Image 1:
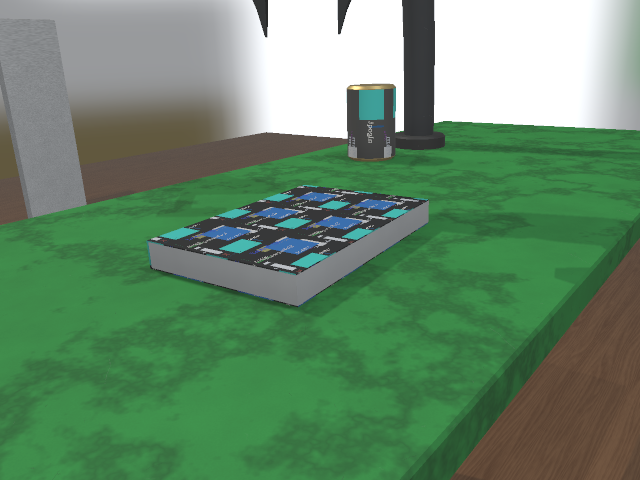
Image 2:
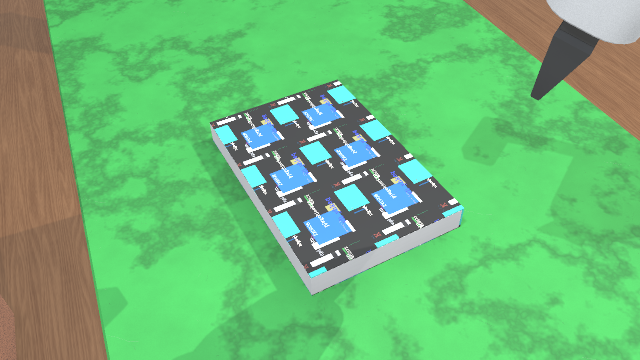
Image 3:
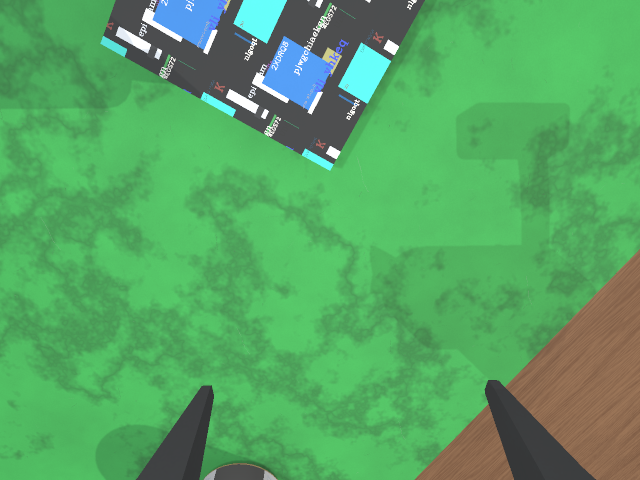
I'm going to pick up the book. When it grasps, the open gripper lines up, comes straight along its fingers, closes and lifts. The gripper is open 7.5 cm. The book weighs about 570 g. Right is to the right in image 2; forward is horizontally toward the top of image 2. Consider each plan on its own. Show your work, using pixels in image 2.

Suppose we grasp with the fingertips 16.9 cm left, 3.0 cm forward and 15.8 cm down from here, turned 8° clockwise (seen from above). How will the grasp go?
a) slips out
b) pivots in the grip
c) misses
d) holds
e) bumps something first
Open fingertips: [266, 233] and [325, 183]
Their height above the table: 1.7 cm
Way in: a finger hits the book at [328, 180].
Answer: e

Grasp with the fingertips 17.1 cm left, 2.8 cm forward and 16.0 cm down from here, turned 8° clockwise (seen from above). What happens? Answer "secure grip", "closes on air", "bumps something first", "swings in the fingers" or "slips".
Open fingertips: [263, 236] and [323, 186]
Their height above the table: 1.5 cm
Way in: a finger hits the book at [327, 182].
Answer: bumps something first
